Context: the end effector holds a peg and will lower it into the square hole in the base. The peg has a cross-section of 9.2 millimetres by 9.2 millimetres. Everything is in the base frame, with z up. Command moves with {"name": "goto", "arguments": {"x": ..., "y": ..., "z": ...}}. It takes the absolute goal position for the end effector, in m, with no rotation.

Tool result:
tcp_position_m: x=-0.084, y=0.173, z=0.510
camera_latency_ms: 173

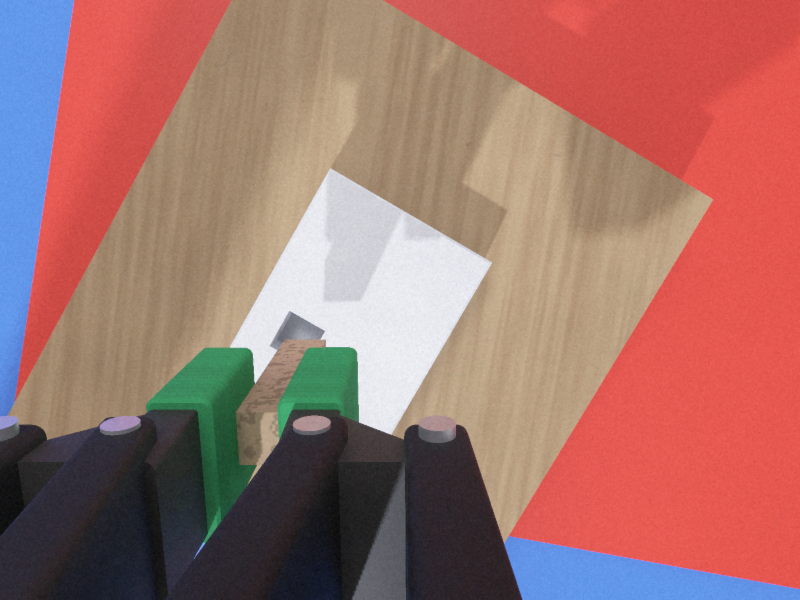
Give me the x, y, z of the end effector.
x=-0.084, y=0.173, z=0.510
